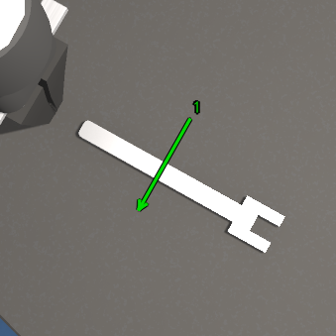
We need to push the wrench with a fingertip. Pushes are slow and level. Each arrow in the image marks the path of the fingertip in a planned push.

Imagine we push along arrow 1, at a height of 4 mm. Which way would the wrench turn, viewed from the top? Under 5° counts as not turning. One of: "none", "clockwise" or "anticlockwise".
anticlockwise
